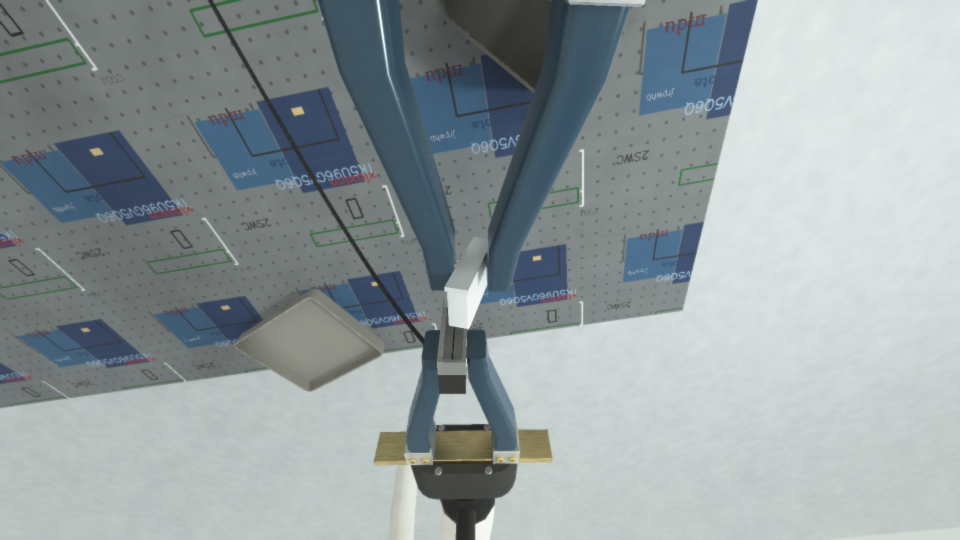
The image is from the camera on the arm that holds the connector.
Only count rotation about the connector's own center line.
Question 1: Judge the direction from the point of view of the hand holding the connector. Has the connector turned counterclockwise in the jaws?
No
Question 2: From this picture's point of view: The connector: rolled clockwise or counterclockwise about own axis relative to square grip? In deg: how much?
15° clockwise
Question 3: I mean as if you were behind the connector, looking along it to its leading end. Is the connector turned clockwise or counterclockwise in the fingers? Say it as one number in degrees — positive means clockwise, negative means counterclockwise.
15
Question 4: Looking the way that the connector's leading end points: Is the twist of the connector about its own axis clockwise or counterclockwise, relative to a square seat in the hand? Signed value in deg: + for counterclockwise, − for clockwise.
-15
